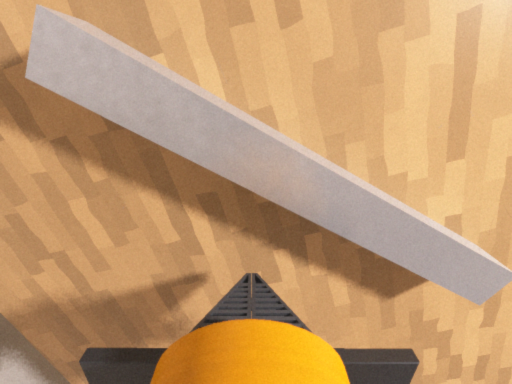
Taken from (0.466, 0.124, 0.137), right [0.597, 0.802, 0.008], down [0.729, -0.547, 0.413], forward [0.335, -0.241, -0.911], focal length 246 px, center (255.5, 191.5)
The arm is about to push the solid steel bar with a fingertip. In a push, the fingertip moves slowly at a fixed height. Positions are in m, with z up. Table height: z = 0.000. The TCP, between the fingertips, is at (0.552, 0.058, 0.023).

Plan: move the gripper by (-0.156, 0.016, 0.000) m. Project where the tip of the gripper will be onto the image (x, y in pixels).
(36, 4)

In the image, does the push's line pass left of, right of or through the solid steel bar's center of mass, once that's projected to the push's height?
Left of it

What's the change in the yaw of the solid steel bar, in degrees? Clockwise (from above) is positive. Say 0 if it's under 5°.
10
